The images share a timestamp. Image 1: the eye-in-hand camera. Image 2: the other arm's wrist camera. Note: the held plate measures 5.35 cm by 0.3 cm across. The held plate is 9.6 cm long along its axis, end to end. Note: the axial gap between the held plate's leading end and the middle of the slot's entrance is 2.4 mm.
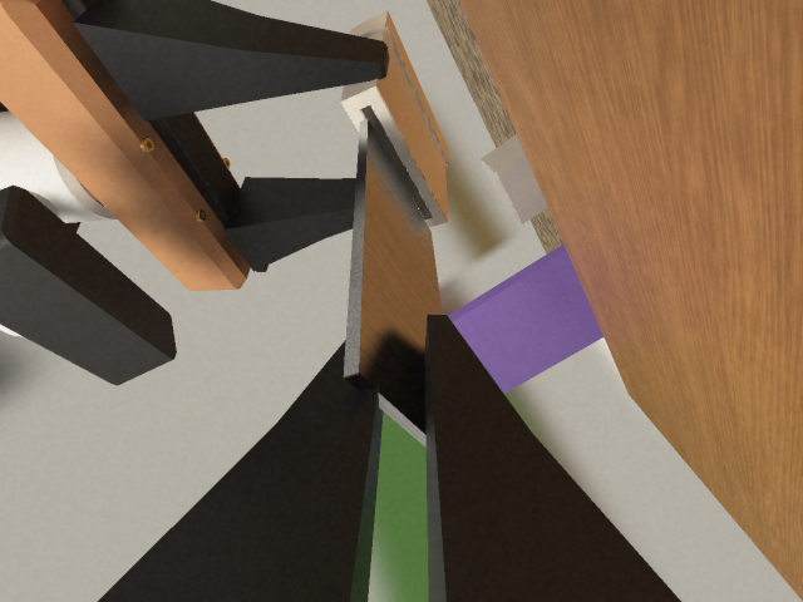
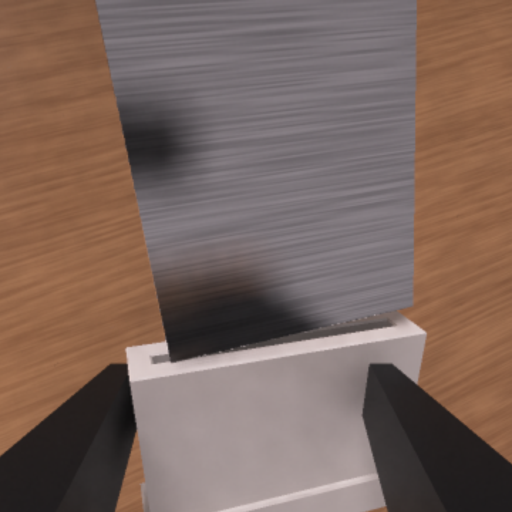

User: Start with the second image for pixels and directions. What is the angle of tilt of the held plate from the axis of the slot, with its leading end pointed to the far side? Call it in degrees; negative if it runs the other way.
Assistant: -5
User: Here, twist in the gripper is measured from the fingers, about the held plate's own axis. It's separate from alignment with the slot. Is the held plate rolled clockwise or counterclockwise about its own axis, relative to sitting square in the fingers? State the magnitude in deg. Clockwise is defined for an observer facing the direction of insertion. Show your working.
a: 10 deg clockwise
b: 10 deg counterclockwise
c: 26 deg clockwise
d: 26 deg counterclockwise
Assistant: Across its leading end, its midline runs from (170, 360) to (409, 305)
Square in the fingers, that would run from (175, 336) to (432, 325)
So it's rolled about 26° counterclockwise
Answer: d
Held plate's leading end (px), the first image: (399, 183)
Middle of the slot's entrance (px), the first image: (401, 171)
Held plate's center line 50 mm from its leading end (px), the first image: (405, 279)
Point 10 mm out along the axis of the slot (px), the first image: (400, 189)
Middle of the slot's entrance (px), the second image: (280, 339)
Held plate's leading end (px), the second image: (296, 331)
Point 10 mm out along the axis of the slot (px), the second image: (281, 295)
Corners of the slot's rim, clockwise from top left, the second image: (151, 354), (387, 318), (395, 325), (153, 363)
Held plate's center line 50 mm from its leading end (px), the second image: (272, 58)
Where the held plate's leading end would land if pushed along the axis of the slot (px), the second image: (296, 341)
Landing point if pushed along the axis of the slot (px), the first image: (400, 178)
